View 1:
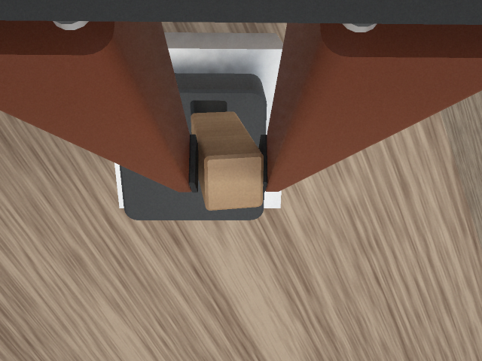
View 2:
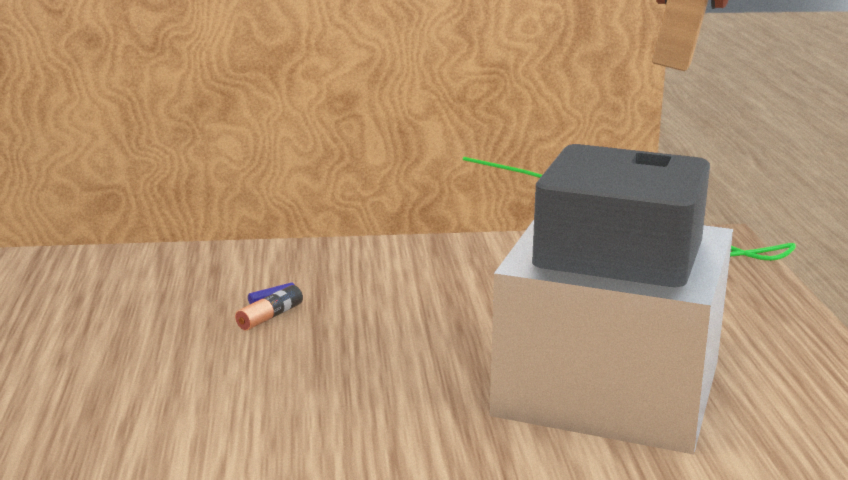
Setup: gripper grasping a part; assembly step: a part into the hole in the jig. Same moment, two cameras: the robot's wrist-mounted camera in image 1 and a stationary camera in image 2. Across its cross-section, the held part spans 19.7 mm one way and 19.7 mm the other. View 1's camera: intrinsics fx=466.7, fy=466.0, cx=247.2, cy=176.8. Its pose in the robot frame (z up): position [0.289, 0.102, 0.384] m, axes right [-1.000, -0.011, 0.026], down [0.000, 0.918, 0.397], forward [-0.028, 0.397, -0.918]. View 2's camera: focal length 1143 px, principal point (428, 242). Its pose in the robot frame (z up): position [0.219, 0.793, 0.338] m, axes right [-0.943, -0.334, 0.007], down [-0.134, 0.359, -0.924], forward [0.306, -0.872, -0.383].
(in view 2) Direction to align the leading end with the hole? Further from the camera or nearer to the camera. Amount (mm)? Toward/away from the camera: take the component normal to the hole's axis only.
nearer, 7.8 mm
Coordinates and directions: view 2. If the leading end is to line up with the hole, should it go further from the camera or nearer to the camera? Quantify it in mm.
nearer, 7.8 mm
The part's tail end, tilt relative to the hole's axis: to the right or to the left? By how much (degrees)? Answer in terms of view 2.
right, 9°
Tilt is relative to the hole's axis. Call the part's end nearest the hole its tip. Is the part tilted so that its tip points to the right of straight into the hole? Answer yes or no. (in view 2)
no
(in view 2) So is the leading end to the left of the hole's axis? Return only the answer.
no
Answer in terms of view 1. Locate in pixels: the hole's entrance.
(209, 118)
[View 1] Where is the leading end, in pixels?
(213, 133)
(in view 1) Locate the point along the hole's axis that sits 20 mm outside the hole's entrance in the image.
(207, 129)
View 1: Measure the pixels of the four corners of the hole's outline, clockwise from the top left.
(190, 100), (227, 100), (227, 135), (191, 135)
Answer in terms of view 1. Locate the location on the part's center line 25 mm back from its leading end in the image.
(221, 152)
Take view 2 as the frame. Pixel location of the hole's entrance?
(651, 159)
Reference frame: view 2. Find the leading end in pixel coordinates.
(670, 64)
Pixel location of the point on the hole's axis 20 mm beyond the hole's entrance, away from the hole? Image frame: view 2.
(654, 125)
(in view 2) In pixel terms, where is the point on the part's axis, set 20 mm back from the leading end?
(680, 28)
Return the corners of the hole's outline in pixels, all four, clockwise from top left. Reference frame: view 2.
(636, 152), (672, 156), (666, 167), (630, 163)
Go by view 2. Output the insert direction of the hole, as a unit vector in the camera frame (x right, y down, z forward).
[-0.01, 0.92, 0.38]
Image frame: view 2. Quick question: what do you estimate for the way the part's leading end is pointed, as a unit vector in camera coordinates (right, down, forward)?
[-0.17, 0.89, 0.42]
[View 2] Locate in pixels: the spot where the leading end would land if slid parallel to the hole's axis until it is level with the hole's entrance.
(662, 156)
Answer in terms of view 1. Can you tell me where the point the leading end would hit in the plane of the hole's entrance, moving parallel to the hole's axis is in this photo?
(217, 103)
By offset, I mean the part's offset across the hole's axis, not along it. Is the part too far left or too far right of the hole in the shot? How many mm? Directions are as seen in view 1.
Right, 3.5 mm
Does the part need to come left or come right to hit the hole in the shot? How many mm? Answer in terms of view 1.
Left, 3.5 mm
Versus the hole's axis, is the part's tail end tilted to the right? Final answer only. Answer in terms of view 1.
yes
